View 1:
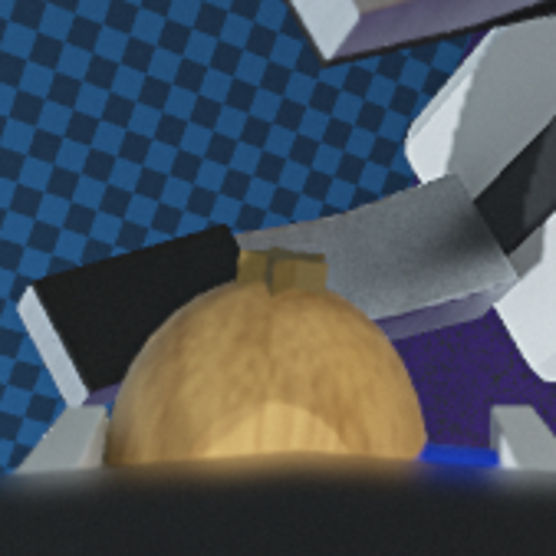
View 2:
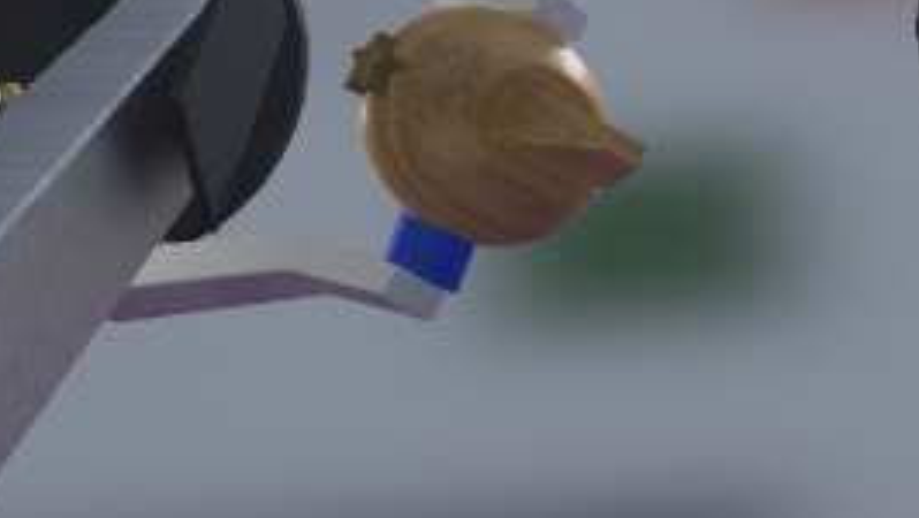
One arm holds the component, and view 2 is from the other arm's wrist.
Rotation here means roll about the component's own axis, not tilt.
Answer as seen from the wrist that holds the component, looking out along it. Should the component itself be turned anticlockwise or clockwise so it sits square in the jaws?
Anticlockwise
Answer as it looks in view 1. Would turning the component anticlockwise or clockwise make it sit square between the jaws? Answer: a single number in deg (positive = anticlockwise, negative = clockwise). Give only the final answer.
6
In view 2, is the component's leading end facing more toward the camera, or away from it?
Toward
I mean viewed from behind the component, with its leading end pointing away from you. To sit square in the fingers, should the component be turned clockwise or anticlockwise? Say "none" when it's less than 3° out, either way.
Anticlockwise
